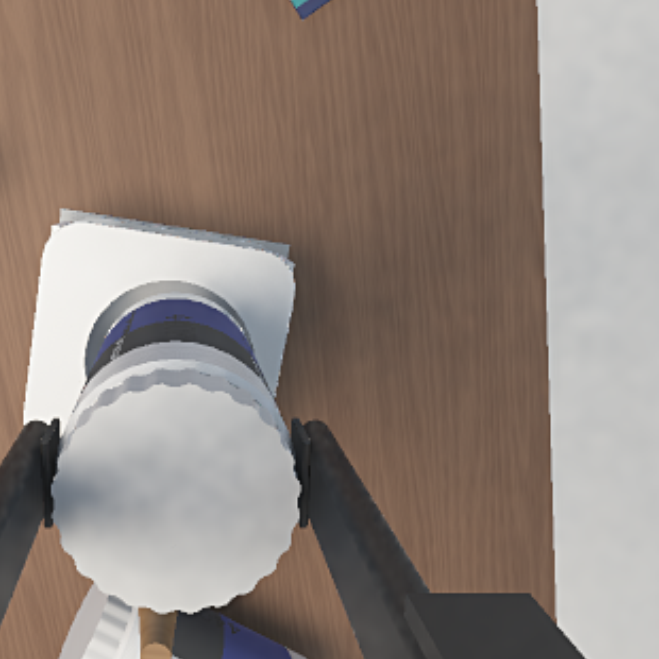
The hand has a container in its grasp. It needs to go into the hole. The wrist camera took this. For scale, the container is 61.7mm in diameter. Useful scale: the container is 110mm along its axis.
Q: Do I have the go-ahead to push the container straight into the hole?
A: Yes. It's lined up and straight, so push it straight in.

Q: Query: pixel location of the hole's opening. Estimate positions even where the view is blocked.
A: [169, 364]

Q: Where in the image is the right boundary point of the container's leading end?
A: [246, 367]

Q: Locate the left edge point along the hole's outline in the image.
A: [84, 362]

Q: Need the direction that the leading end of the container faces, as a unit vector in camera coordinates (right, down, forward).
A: [0.00, -0.19, 0.98]

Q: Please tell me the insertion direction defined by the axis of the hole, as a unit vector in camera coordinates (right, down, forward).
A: [0.00, -0.19, 0.98]

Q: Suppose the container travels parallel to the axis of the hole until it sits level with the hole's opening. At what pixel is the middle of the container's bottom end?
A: [175, 364]
